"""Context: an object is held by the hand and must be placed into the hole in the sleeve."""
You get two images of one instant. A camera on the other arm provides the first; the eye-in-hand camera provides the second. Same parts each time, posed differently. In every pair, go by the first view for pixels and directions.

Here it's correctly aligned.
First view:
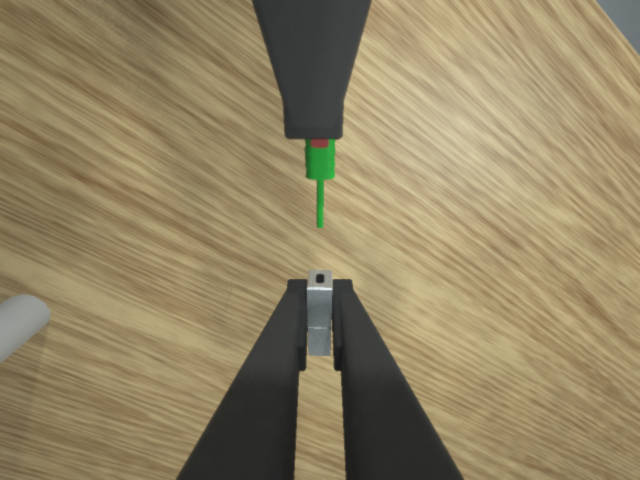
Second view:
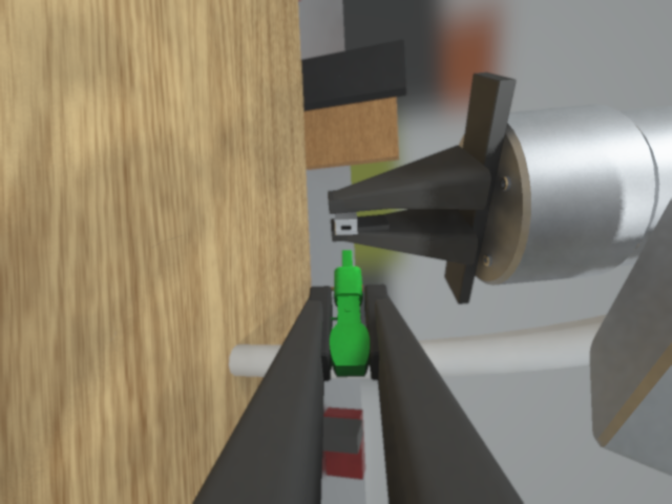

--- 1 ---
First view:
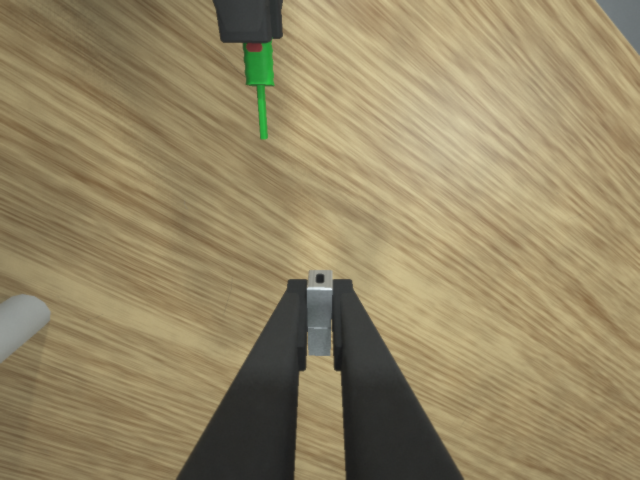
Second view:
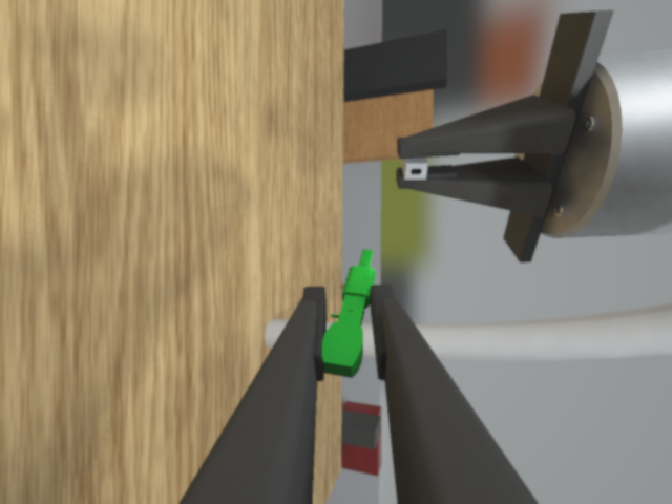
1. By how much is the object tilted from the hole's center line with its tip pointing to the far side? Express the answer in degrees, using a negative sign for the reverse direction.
-7

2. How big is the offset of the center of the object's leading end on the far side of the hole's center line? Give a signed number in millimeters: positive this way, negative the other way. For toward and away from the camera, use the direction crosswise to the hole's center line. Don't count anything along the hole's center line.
+20.8
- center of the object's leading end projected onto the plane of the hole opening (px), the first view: (273, 243)

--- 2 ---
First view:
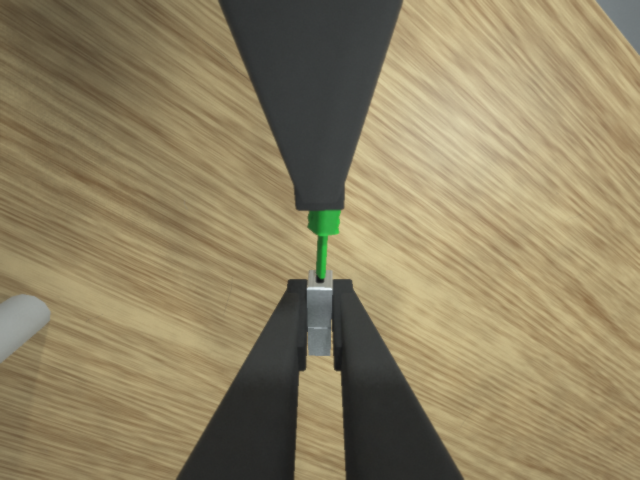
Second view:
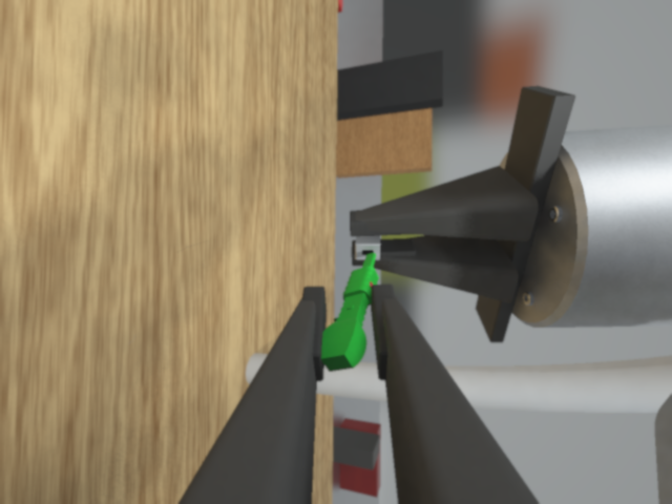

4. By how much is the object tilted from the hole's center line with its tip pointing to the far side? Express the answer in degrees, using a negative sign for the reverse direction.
-8

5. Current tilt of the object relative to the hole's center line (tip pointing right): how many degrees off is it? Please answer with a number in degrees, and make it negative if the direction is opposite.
-3

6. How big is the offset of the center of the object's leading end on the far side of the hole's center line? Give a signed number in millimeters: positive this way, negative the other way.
-1.4
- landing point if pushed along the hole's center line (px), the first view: (320, 281)

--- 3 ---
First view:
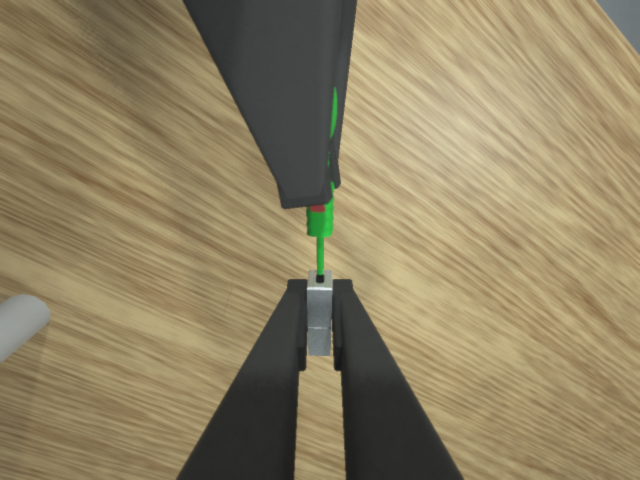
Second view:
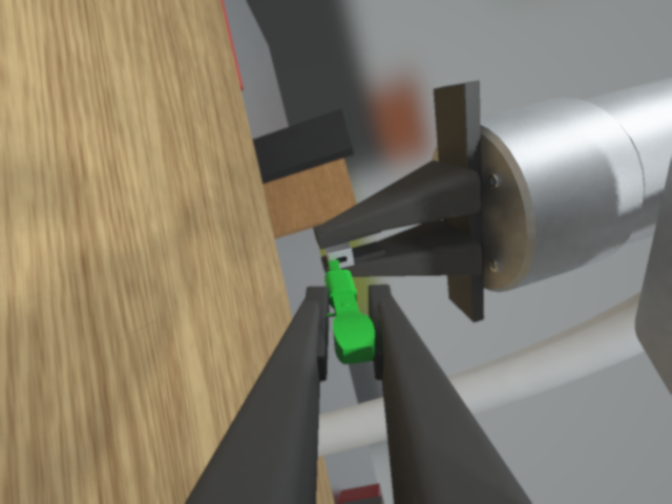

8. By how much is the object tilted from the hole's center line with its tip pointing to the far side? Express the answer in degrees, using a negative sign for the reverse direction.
-2

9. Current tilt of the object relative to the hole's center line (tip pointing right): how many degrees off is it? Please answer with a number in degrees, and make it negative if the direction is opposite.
0

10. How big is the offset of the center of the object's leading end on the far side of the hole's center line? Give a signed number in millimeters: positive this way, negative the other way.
+3.1
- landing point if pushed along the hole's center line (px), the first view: (320, 271)
